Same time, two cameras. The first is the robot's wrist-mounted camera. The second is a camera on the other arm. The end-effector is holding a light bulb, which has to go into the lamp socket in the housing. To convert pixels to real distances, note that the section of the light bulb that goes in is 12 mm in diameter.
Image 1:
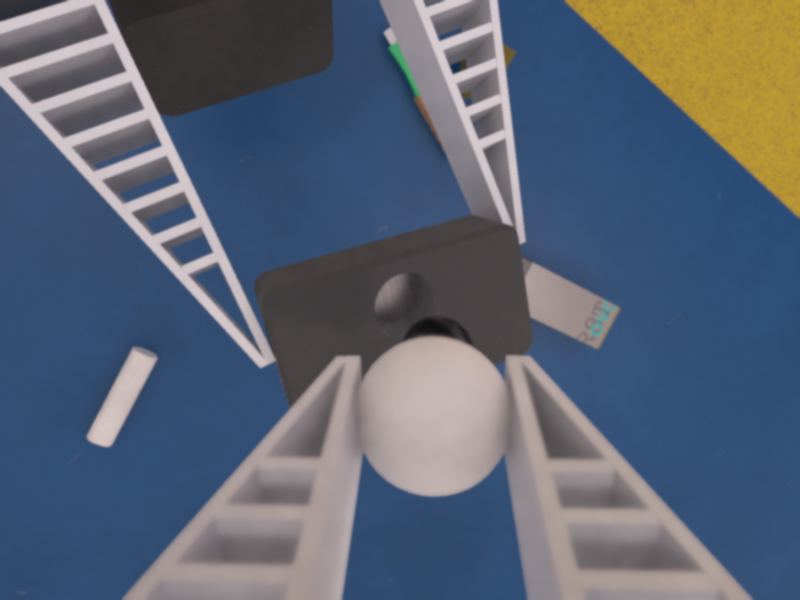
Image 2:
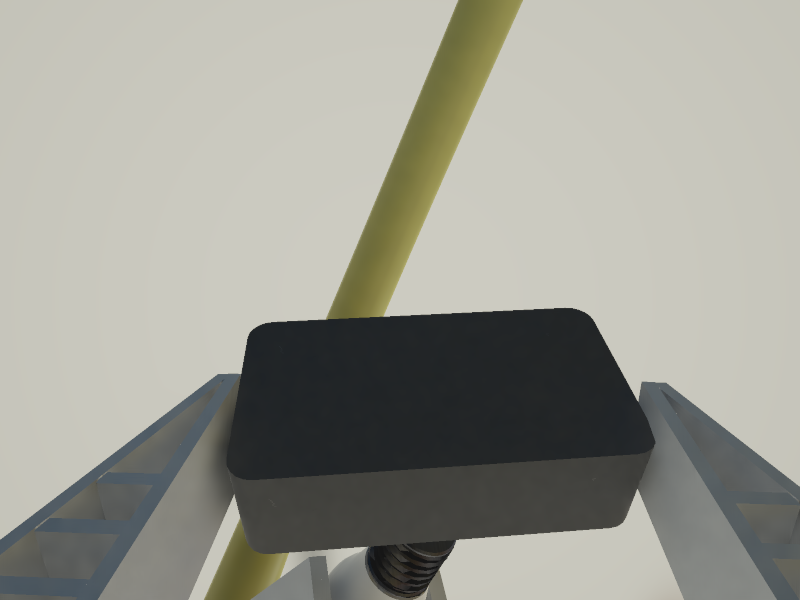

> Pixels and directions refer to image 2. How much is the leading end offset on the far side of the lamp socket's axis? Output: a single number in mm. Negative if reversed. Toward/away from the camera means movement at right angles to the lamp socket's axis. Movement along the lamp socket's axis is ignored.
2.8
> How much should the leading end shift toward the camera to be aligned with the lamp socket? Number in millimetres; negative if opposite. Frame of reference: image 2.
2.8
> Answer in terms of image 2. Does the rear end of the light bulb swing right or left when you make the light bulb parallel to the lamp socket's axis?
Right
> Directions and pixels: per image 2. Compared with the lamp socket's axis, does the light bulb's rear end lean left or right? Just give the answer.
Left
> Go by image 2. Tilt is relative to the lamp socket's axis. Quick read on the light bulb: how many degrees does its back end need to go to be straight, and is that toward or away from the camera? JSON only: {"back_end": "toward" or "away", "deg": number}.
{"back_end": "away", "deg": 8.7}
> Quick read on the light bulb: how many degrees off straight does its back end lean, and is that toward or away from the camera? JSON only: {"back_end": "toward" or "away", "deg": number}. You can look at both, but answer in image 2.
{"back_end": "toward", "deg": 8.7}
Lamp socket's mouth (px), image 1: x=408, y=306
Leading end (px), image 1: x=437, y=348
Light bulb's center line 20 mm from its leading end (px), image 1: x=434, y=399
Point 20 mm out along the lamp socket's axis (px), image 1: x=448, y=339
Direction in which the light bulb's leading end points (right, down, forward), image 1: [0.08, -0.26, 0.96]
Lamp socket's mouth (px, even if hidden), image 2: x=436, y=479
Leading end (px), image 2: x=425, y=522
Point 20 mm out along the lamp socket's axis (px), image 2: x=430, y=555
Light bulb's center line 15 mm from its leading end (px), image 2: x=391, y=577
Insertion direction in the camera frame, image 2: [0.01, -0.80, -0.60]
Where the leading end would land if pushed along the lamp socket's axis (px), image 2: x=428, y=462
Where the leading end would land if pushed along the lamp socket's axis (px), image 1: x=408, y=322
